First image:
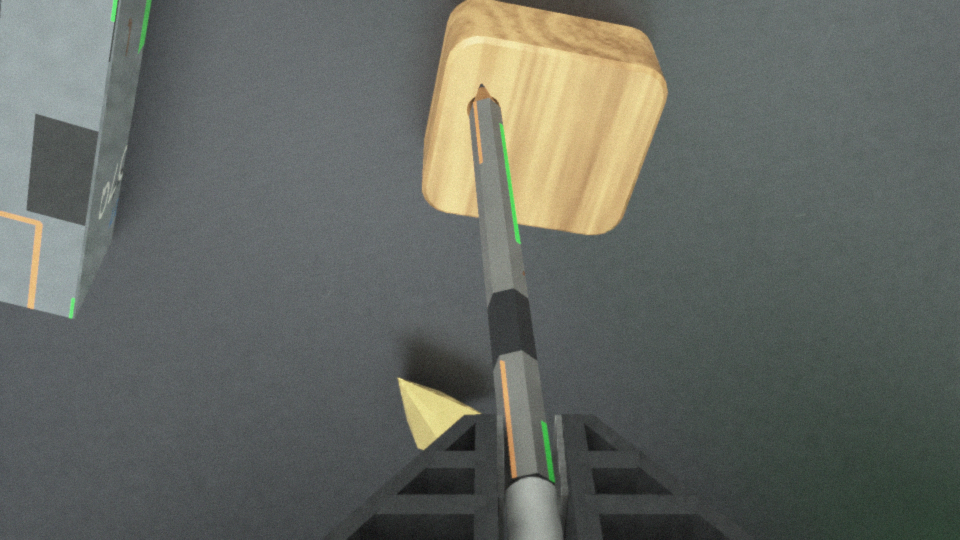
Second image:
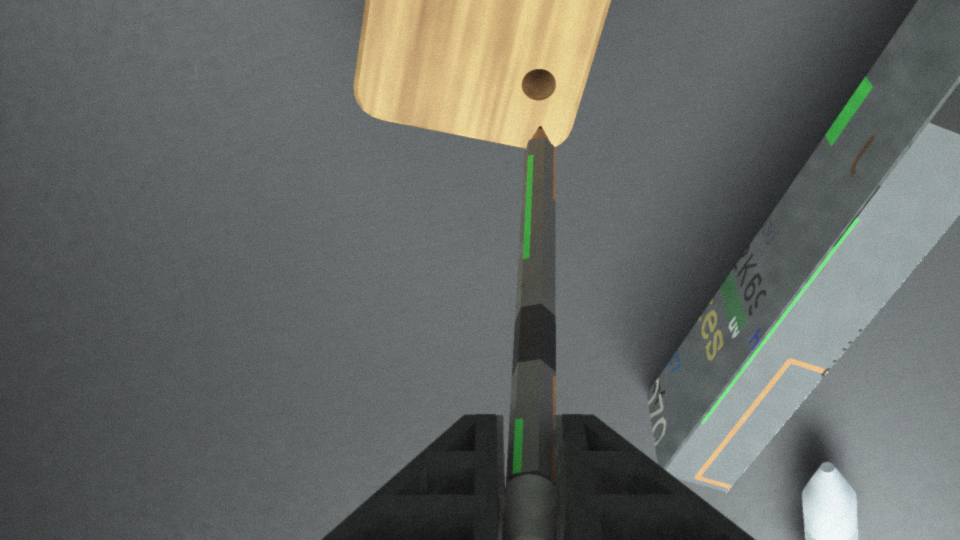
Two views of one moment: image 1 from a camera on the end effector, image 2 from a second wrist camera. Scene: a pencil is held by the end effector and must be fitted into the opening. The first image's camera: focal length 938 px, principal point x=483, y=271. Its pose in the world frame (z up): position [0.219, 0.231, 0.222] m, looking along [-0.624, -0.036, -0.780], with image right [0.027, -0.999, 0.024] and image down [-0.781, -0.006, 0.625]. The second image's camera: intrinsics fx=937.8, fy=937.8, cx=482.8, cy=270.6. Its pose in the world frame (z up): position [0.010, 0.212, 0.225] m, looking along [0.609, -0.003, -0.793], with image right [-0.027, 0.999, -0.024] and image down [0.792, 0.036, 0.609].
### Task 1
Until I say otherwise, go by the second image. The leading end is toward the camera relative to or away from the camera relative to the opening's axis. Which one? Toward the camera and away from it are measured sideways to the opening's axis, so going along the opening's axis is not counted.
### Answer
Away
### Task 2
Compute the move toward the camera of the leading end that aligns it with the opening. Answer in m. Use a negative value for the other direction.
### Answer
0.009
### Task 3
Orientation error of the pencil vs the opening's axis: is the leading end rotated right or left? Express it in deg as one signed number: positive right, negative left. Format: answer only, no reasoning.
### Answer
2.0
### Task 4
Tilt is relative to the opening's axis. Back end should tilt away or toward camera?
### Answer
away
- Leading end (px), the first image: x=481, y=84
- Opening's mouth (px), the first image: x=483, y=110
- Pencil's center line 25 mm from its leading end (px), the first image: x=488, y=145
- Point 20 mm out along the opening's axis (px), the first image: x=485, y=154
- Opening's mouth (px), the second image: x=538, y=84
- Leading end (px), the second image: x=540, y=127
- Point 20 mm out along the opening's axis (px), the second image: x=540, y=126
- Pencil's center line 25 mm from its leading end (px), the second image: x=538, y=179
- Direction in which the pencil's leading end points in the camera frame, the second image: [0.06, -0.58, 0.82]
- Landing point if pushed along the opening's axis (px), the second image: x=539, y=118
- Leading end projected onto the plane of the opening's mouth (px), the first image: x=481, y=76
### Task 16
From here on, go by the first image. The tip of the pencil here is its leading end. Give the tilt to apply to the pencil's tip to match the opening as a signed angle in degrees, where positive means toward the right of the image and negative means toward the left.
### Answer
+2.1°
